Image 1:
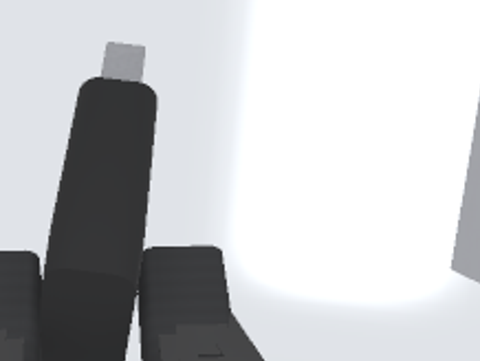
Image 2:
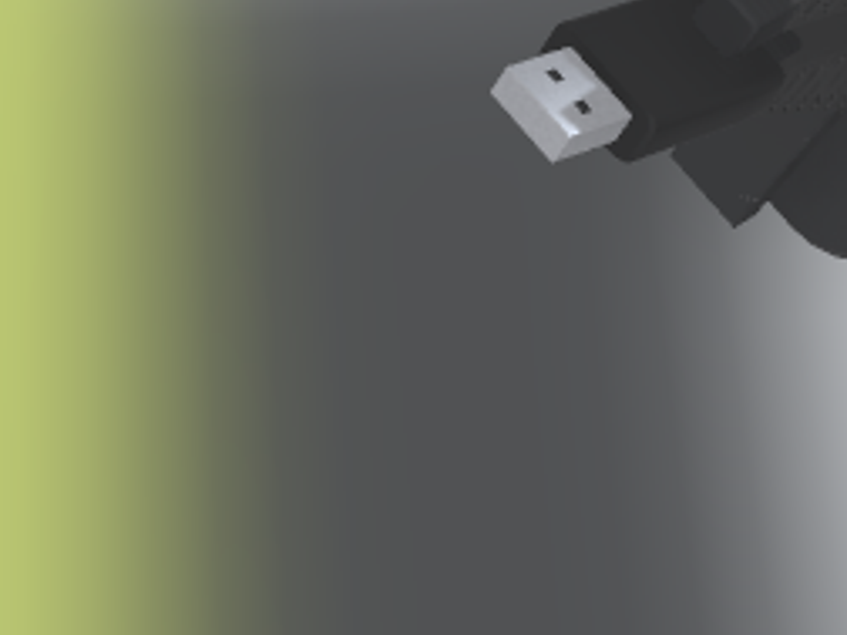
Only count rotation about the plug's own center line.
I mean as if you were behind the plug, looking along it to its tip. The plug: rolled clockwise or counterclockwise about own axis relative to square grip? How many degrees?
clockwise, 5°
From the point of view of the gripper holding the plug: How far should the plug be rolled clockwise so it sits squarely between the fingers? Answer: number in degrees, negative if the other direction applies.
-5
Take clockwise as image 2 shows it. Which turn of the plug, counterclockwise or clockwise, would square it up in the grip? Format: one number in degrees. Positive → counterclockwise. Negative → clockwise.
-5
